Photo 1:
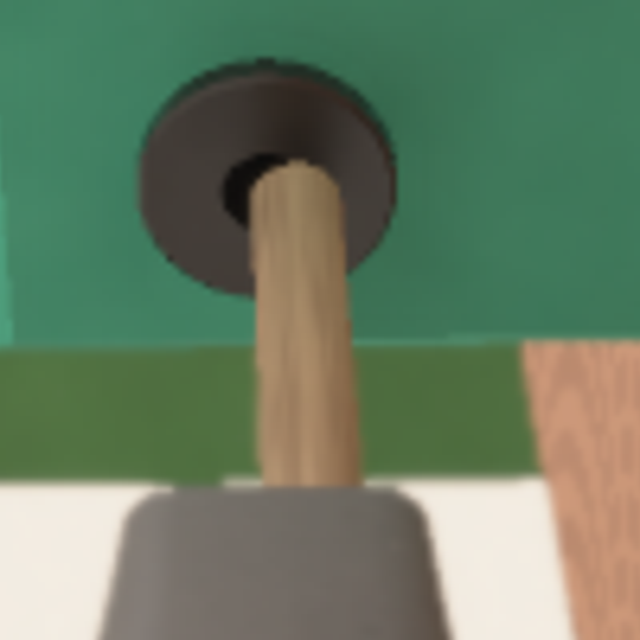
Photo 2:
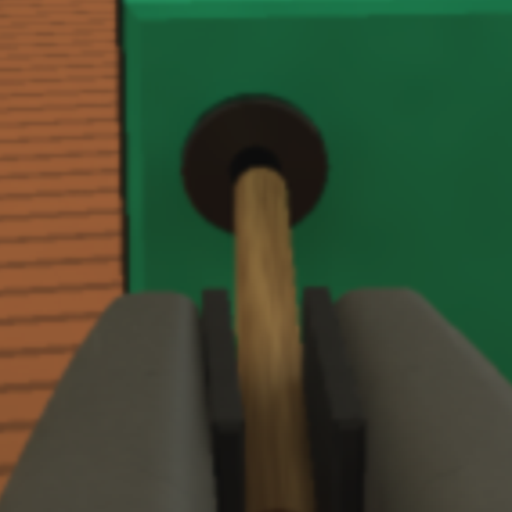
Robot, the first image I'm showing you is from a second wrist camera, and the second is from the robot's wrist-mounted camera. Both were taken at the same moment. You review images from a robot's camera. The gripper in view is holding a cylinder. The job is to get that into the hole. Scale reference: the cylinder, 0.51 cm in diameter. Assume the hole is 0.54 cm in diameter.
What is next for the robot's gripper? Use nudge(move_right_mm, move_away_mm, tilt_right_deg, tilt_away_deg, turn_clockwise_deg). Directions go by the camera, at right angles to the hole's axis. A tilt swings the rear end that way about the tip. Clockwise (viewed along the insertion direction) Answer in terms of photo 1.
nudge(-1.7, 0.4, -2, -3, 0)
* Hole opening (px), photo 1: (266, 193)
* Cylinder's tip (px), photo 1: (296, 201)
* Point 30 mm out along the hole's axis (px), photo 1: (264, 502)
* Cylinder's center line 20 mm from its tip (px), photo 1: (308, 414)
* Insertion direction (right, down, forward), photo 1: [0.00, -0.53, 0.85]
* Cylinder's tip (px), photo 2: (260, 191)
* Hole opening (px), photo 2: (255, 170)
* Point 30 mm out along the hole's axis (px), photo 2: (279, 293)
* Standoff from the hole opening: 2 mm
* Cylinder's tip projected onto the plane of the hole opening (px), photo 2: (259, 186)
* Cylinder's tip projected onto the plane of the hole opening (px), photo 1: (296, 186)
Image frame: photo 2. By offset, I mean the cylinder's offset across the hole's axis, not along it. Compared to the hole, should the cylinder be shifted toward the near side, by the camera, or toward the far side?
Toward the near side, 2 mm.
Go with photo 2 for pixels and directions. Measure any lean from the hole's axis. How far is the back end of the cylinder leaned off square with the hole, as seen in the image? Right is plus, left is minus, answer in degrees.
-3°
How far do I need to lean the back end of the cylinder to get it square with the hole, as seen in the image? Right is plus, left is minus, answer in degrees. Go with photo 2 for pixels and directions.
3°
